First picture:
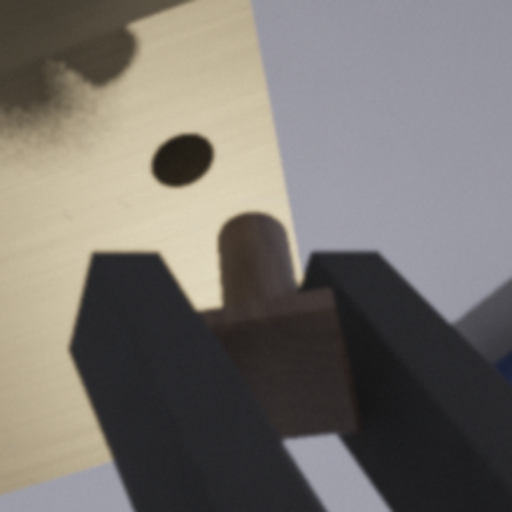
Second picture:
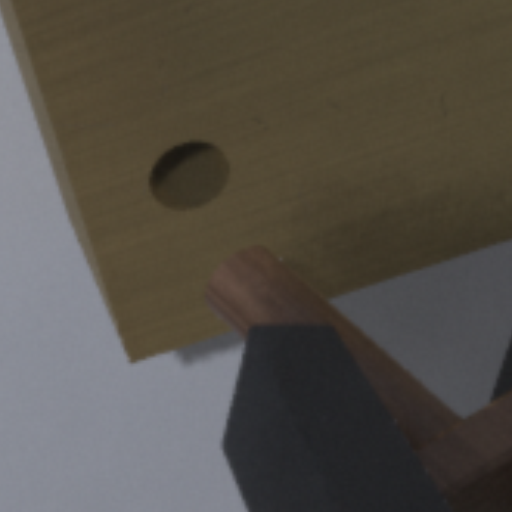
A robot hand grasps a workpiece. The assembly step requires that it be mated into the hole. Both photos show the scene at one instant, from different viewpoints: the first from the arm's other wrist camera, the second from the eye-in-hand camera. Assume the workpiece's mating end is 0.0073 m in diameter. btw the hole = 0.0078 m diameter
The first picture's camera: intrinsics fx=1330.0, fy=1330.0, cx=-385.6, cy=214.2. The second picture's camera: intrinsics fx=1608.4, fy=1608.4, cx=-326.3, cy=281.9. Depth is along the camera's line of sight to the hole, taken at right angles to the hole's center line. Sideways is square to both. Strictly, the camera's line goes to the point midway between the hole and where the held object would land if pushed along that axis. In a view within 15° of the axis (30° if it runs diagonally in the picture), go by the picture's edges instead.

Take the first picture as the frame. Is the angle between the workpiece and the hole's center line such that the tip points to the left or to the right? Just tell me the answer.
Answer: Right
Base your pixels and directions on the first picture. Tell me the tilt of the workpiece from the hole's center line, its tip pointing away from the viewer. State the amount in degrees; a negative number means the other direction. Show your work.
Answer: Tip at [252, 240]
30 mm back along its center line: [270, 380]
If it were straight, that would be at [393, 417]
The difference has a component of 76.1 px toward the viewer
At about 8.24 px/mm, that's 76.1 / 8.24 = 9.2 mm
Its back end leans asin(9.2 / 30) = 18° that way, so its tip points away from the viewer
Answer: 18
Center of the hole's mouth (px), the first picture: [182, 160]
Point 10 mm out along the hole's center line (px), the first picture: [215, 202]
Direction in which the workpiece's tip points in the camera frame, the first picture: [0.35, -0.40, 0.84]
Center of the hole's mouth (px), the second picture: [189, 176]
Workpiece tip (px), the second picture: [240, 279]
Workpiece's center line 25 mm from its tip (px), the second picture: [441, 464]
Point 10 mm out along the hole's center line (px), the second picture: [219, 228]
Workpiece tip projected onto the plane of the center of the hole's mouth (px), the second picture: [182, 176]
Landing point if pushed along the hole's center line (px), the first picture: [187, 160]
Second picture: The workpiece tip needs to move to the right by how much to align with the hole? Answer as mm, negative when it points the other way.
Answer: 0.6
